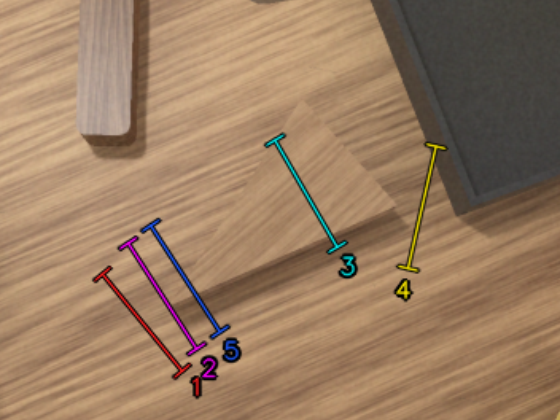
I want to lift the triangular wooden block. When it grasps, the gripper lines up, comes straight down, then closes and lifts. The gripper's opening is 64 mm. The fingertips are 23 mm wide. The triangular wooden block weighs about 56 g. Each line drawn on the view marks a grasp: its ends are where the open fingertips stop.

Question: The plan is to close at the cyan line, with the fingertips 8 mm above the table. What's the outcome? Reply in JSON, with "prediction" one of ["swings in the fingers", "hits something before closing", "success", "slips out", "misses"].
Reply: {"prediction": "hits something before closing"}
